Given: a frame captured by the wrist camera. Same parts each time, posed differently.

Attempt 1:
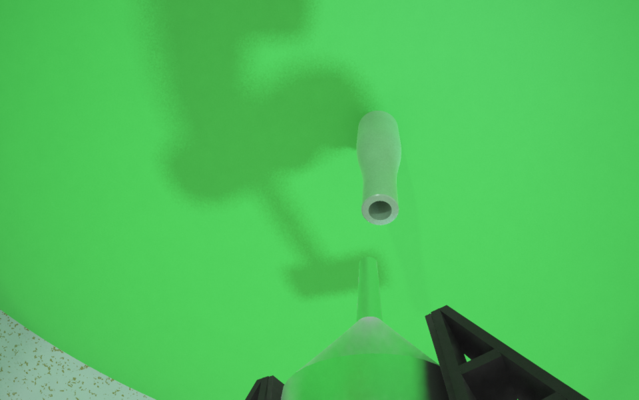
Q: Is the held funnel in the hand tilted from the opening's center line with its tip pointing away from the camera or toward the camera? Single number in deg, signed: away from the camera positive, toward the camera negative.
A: 2.9
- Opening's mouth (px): (380, 210)
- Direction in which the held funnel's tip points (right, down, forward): [0.09, -0.50, 0.86]

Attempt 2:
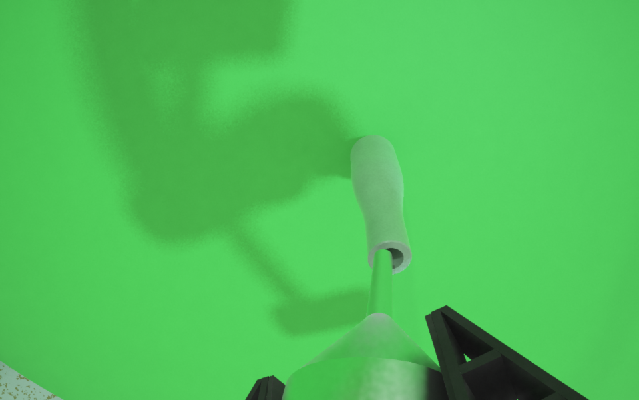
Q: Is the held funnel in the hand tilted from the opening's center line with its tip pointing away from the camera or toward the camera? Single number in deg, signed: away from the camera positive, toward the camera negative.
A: -2.3
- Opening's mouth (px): (390, 259)
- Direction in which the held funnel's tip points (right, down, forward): [0.17, -0.55, 0.82]

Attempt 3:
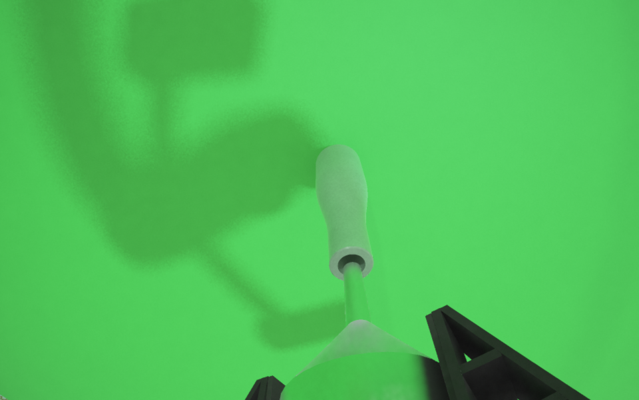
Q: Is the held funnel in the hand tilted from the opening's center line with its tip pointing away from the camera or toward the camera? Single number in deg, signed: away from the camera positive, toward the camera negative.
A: 0.0
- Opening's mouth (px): (351, 265)
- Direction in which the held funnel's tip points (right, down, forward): [-0.01, -0.47, 0.88]

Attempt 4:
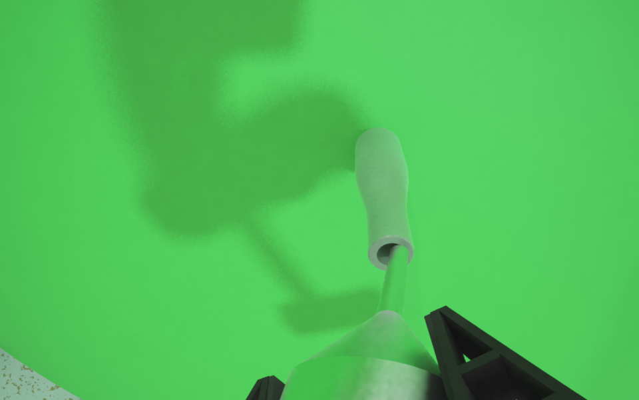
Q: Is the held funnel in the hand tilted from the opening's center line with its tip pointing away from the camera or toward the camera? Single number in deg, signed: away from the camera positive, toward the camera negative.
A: -3.1
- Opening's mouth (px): (391, 254)
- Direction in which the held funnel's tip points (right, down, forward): [0.26, -0.57, 0.78]

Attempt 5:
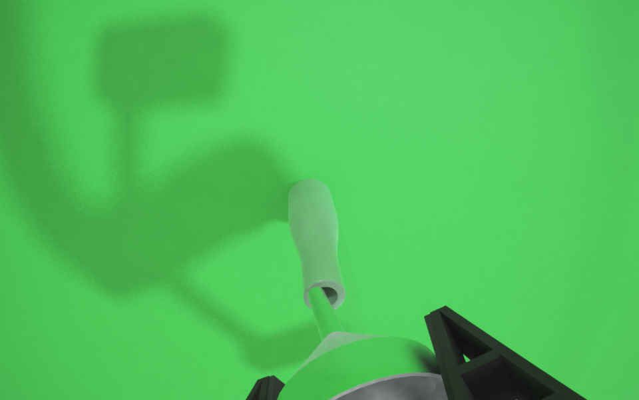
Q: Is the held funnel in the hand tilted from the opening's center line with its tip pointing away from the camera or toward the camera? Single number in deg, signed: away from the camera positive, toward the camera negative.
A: 5.9
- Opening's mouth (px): (324, 297)
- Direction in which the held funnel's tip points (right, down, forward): [-0.21, -0.29, 0.93]

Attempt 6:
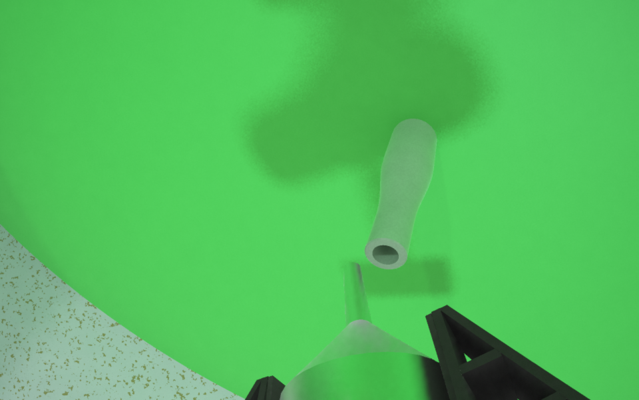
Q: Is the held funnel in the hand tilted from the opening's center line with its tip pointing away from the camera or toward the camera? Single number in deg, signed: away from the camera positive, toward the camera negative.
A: 13.1
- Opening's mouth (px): (385, 255)
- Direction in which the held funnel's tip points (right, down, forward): [-0.01, -0.47, 0.88]

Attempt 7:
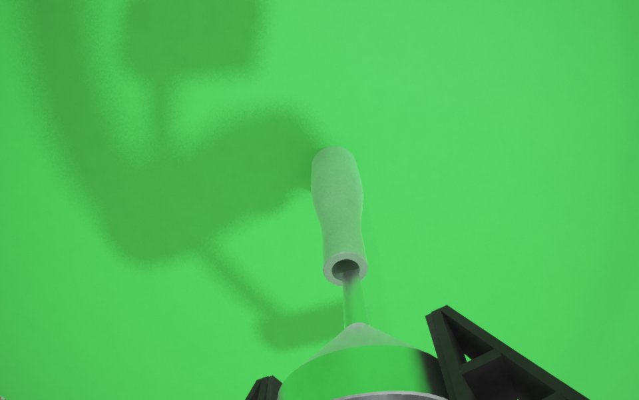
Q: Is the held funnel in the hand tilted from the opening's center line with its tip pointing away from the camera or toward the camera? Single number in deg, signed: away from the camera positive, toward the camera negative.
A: 4.6
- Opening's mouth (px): (345, 270)
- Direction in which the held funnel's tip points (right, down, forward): [0.00, -0.40, 0.92]

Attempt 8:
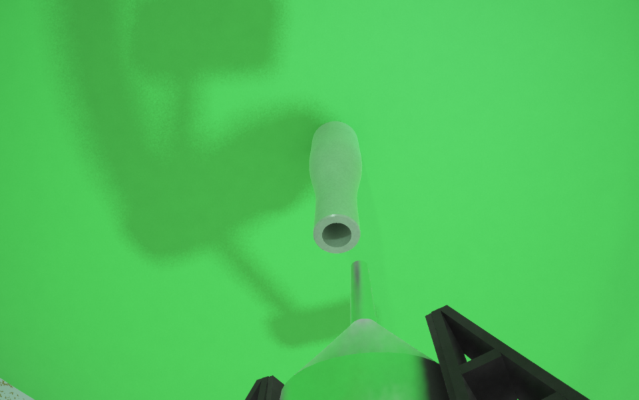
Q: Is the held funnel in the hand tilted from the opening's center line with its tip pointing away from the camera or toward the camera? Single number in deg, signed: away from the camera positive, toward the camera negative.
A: 0.0
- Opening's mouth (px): (336, 235)
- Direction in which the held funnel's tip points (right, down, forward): [0.04, -0.48, 0.88]
